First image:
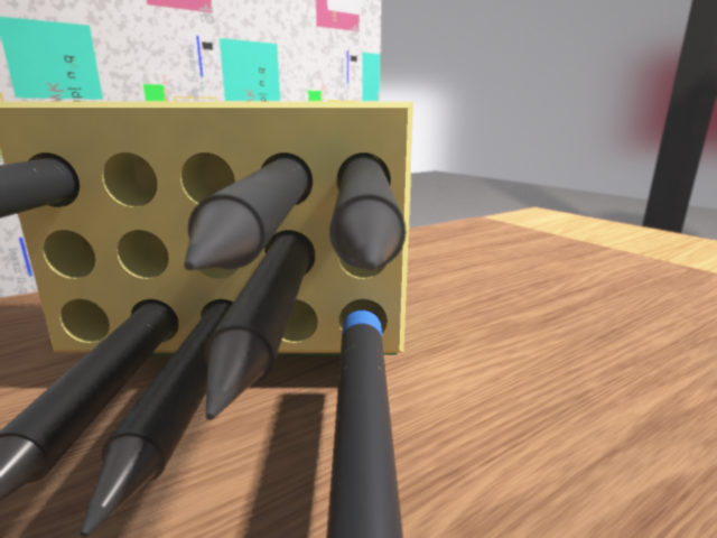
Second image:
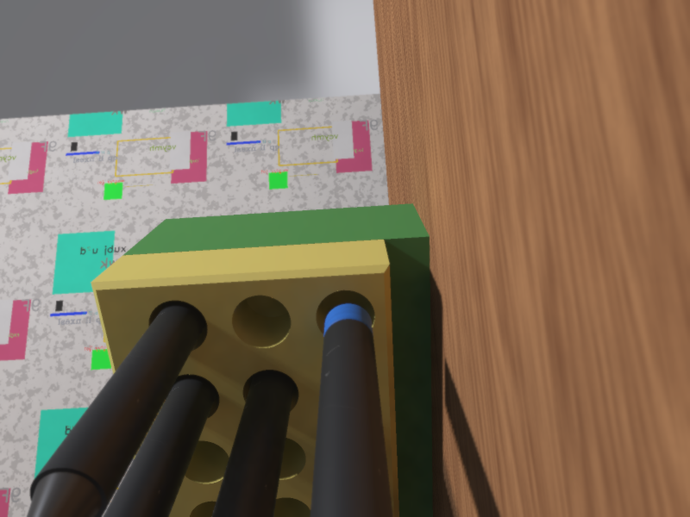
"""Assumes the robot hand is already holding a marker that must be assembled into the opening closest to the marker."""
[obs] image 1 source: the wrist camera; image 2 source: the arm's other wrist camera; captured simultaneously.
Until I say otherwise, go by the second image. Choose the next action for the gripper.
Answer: It's lined up and straight, so push it straight in.

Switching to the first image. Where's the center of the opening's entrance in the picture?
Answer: [363, 321]

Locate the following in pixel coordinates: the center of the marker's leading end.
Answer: [361, 327]

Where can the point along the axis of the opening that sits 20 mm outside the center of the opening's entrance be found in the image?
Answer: [363, 348]

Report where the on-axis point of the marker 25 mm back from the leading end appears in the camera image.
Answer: [362, 364]

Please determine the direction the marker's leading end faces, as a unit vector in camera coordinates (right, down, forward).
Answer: [0.00, -0.33, 0.94]

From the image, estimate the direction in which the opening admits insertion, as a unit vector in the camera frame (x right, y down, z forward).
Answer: [0.00, -0.33, 0.94]

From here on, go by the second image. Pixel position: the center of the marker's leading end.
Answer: [348, 323]

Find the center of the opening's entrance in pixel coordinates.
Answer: [345, 317]

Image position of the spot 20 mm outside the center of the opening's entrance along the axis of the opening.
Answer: [345, 350]

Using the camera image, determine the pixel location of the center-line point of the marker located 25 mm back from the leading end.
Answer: [349, 368]

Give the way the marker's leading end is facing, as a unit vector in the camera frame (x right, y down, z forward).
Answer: [0.00, -0.33, 0.94]

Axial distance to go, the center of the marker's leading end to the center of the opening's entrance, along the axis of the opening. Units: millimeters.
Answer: 3.2 mm

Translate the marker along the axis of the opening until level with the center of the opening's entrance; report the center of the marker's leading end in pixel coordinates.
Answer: [348, 318]

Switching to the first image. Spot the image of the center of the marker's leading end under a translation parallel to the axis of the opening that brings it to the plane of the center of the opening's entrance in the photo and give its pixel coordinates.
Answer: [361, 323]
